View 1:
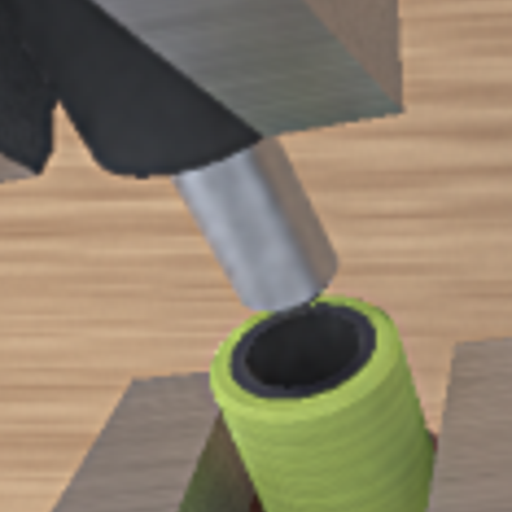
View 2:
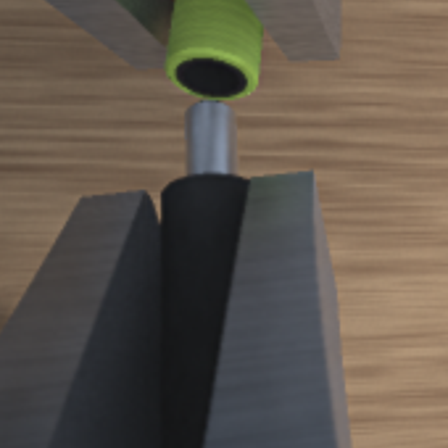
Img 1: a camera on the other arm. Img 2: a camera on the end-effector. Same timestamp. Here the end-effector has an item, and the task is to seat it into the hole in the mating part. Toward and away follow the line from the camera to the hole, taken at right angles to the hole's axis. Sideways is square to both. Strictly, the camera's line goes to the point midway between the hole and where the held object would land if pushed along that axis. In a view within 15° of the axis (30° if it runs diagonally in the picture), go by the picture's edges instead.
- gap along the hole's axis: 3.2 mm
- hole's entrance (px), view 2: (211, 78)
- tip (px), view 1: (294, 288)
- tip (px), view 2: (210, 108)
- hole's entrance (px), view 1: (303, 350)
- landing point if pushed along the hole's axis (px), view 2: (213, 85)
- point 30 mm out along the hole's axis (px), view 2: (178, 335)

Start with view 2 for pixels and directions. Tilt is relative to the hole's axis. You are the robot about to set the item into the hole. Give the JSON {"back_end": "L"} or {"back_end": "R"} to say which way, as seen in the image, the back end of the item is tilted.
{"back_end": "R"}

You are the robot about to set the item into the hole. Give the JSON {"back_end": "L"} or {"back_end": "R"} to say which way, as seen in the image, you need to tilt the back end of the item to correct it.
{"back_end": "L"}

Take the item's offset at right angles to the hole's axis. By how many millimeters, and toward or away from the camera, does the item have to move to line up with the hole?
1.3 mm toward the camera.

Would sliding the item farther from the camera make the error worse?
Yes
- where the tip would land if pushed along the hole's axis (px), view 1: (311, 333)
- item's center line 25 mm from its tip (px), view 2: (216, 319)

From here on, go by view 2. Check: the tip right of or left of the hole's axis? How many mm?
right, 0.3 mm
